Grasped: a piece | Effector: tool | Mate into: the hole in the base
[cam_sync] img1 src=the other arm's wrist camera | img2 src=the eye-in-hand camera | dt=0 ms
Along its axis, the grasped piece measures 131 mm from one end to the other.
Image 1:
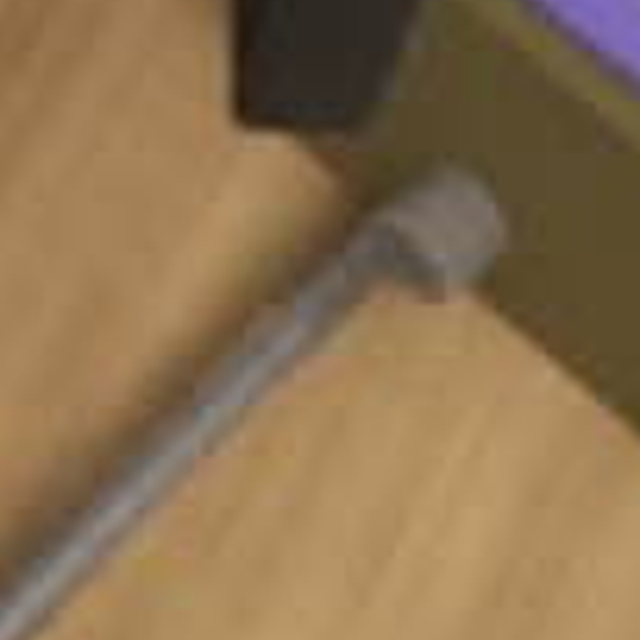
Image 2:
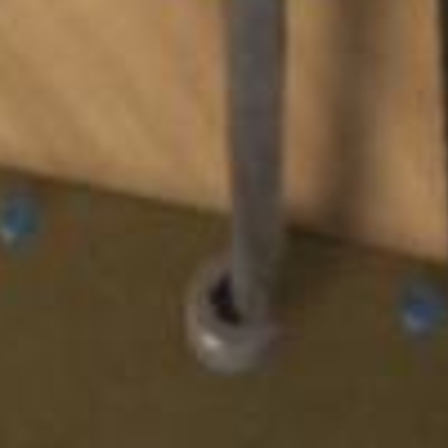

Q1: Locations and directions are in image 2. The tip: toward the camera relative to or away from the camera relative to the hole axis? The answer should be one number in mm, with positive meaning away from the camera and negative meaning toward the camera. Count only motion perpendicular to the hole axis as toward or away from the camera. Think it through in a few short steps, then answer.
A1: Image 2: tip at (259,305), hole at (235,299)
Image 1: tip at (374,250), hole at (406,262)
Let g be the gap along the axis, d the offset away from image 2's camera, and s the offset to the right in image 2
s ≈ 2.4 mm
In image 2 it looks -0.2 mm out along the axis: 0.3 g + 0.95 d - 0.02 s = -0.2
In image 1 it looks 1.2 mm out along the axis: 0.9 g + 0.42 d + 0.14 s = 1.2
Solving: g = 1.2 mm, d = -0.5 mm
Final answer: -0.5
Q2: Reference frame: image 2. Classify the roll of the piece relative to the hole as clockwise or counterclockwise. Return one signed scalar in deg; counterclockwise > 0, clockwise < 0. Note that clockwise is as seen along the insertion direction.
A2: +5
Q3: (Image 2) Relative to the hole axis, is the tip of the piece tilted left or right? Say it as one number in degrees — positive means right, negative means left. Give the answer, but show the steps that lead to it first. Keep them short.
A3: Tip at (259,305)
50 mm back along its center line: (254,85)
If it were straight, that would be at (290,91)
The difference has a component of 35.7 px left
At about 12.75 px/mm, that's 35.7 / 12.75 = 2.8 mm
Its rear end leans asin(2.8 / 50) = 3° that way, so its tip points right
Final answer: +3
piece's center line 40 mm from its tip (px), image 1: (37,589)
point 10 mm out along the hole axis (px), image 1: (321,338)
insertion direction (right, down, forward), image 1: [0.71, -0.62, 0.33]
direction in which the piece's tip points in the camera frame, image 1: [0.67, -0.65, 0.35]
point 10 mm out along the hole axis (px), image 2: (239,264)
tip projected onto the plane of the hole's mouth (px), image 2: (258,309)
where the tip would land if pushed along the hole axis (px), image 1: (384,240)
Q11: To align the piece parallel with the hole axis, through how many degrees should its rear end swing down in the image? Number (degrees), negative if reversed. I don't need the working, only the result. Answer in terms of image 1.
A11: -3
